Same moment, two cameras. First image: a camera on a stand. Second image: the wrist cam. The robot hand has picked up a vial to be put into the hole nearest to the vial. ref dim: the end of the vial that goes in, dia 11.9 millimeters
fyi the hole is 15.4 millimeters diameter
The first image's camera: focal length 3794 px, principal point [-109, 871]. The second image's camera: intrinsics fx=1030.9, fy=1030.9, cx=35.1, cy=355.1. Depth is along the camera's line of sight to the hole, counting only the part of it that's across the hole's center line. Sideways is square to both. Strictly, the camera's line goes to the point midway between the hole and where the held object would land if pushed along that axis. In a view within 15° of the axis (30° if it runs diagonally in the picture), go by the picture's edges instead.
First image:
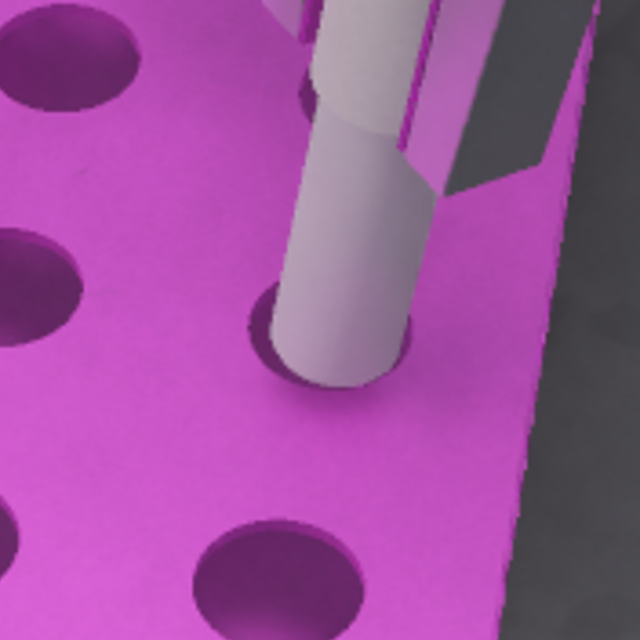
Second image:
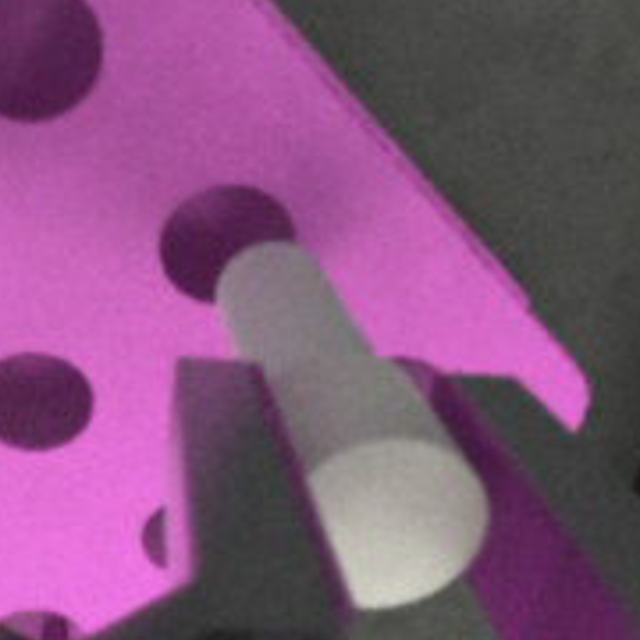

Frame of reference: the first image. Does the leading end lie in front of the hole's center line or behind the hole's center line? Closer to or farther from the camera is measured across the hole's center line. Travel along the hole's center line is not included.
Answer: in front
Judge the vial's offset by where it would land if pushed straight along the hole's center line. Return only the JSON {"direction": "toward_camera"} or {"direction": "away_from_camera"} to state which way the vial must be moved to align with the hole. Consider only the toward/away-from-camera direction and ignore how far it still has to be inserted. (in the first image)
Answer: {"direction": "away_from_camera"}
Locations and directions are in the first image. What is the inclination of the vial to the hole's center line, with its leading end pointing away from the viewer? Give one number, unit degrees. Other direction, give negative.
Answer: -4.5
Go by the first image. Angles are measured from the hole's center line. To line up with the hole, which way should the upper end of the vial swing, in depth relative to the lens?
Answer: Toward the lens
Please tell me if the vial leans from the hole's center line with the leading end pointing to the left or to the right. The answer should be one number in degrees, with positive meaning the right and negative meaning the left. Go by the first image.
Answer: -6.2
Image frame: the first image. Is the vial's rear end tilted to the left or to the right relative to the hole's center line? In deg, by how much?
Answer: 6.2° right
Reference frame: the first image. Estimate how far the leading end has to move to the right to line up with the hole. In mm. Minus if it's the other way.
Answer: 0
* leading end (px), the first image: [333, 345]
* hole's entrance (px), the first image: [330, 328]
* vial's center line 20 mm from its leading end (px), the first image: [371, 181]
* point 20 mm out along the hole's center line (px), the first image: [341, 176]
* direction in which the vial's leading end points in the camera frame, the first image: [-0.07, 0.61, 0.79]
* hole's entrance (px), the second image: [226, 247]
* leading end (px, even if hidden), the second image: [269, 289]
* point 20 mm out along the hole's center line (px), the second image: [251, 340]
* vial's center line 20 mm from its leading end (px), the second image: [307, 367]
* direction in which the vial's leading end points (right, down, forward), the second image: [0.03, -0.43, 0.90]
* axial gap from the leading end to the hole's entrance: 4 mm
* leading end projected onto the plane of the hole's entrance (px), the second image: [264, 273]
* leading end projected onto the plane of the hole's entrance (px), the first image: [331, 373]
